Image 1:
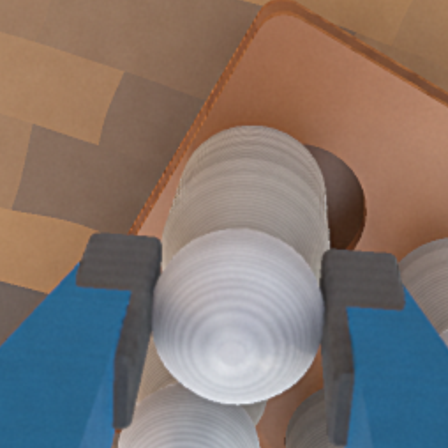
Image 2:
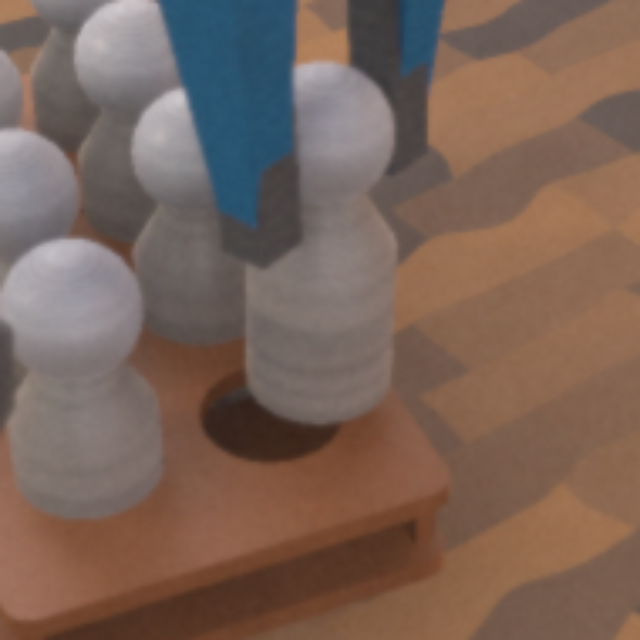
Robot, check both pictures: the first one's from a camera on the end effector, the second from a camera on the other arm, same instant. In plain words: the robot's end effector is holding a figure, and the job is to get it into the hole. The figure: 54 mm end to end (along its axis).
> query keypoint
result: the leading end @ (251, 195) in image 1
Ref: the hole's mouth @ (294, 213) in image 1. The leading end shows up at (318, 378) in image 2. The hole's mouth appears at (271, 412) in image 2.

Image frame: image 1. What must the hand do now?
Move the figure 6.3 mm to the right and 4.4 mm away from the viewer. Then guide it straight in.
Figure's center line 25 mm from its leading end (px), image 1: (244, 256)
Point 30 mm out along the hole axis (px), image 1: (300, 287)
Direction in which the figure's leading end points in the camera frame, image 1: [0.10, -0.34, 0.94]
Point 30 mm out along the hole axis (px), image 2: (267, 257)
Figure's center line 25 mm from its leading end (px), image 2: (321, 245)
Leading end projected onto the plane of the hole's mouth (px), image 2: (318, 399)
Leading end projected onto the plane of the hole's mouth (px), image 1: (252, 187)
